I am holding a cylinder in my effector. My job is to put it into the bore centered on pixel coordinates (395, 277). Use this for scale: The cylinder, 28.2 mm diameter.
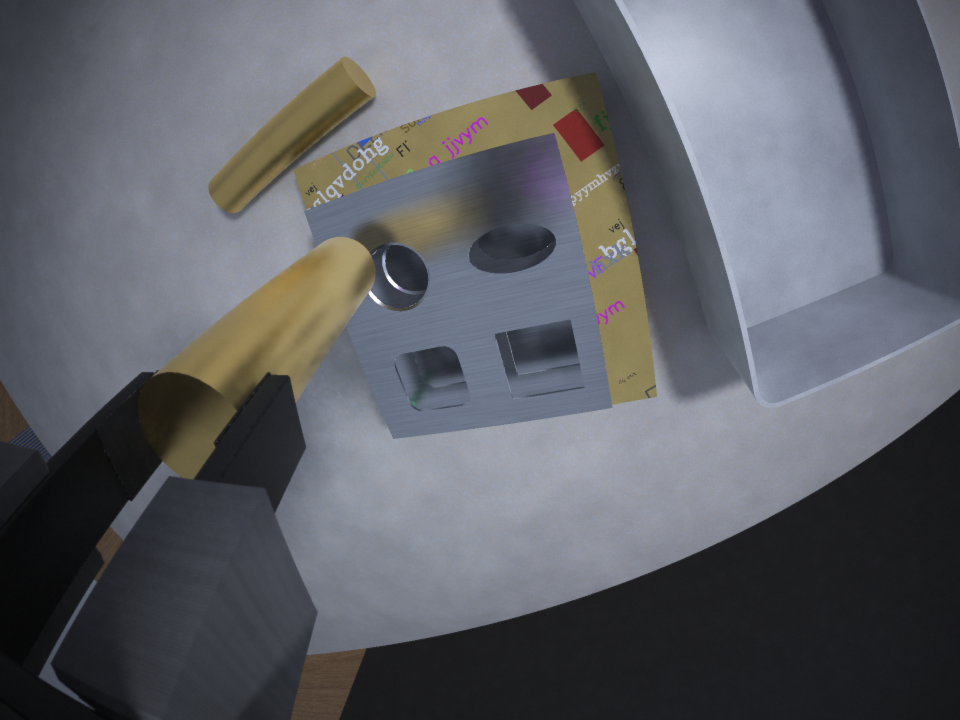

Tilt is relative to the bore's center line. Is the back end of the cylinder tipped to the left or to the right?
right
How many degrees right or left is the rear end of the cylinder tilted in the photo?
10° right.
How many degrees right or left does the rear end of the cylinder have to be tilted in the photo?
10° left.
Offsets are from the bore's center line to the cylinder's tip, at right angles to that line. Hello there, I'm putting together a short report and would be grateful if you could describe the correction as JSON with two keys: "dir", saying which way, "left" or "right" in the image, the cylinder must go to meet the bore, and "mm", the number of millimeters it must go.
{"dir": "right", "mm": 16.7}
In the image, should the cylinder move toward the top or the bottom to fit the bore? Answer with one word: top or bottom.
bottom
